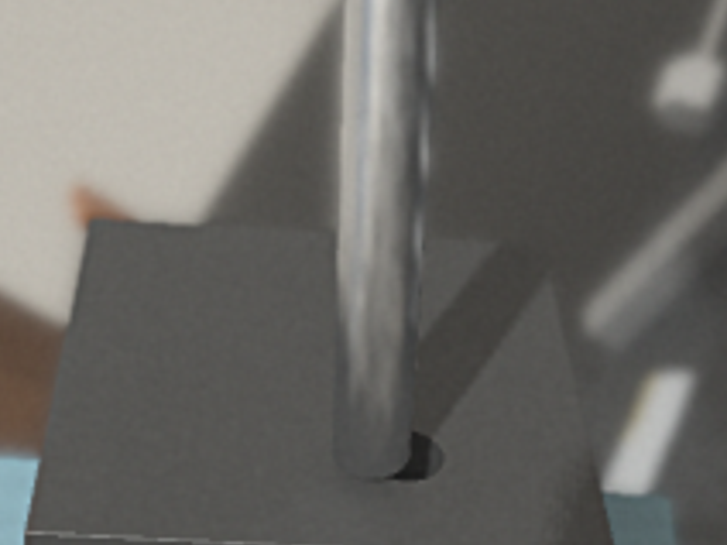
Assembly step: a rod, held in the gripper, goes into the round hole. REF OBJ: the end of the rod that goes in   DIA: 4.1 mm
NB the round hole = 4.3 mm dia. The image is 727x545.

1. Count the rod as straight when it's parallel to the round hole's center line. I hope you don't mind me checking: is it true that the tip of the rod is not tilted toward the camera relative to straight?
Yes

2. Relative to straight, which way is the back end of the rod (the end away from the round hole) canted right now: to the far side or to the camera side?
Camera side

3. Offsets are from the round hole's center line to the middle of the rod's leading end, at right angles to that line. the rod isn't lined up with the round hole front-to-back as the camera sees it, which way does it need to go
back, away from the camera

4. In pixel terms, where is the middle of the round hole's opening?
[404, 454]

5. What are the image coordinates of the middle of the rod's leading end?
[370, 452]

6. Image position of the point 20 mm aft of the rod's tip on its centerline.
[387, 108]

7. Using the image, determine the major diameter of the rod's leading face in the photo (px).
78 px

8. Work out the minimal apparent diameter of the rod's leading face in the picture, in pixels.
51 px

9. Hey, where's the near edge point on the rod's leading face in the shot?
[366, 478]

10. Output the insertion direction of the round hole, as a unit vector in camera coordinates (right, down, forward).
[-0.07, 0.76, 0.64]

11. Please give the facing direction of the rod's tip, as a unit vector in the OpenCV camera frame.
[0.00, 0.75, 0.66]

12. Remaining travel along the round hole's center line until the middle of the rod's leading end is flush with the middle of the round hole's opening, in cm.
0.08 cm

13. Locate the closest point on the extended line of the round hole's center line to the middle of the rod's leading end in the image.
[405, 443]

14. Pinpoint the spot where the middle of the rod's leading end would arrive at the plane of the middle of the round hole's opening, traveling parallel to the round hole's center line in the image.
[369, 463]
